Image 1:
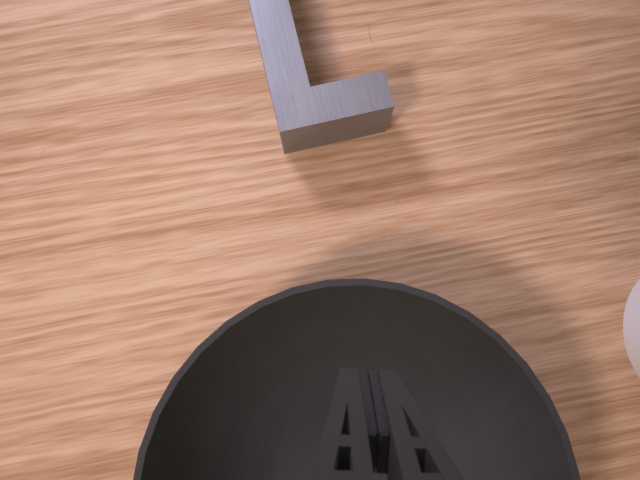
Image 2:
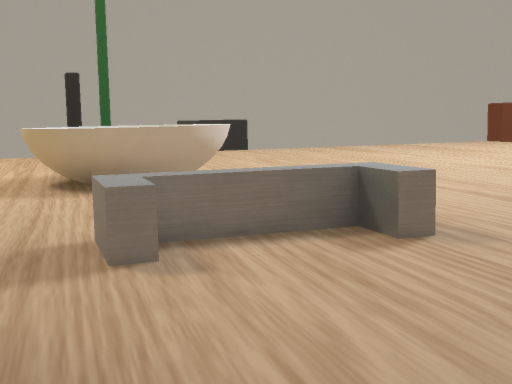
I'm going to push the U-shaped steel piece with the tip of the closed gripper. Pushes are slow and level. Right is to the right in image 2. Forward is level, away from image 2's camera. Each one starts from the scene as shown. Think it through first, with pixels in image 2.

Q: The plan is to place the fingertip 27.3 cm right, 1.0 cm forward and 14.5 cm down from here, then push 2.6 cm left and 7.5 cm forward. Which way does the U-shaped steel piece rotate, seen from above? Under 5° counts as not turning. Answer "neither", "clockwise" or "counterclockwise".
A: Center of mass: [256, 203]
Path: [457, 213] to [367, 193]
Looking along the push, its line passes 7.1 cm right of the center of mass.
Pushing on the right turns it counterclockwise.
Answer: counterclockwise

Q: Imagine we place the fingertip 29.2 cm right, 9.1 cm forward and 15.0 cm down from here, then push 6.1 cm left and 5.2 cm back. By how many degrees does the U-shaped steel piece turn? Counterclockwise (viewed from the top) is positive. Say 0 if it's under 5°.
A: Center of mass: [256, 203]
Path: [446, 199] to [350, 215]
Looking along the push, its line passes 3.6 cm left of the center of mass.
Pushing on the left turns it clockwise.
Answer: -16
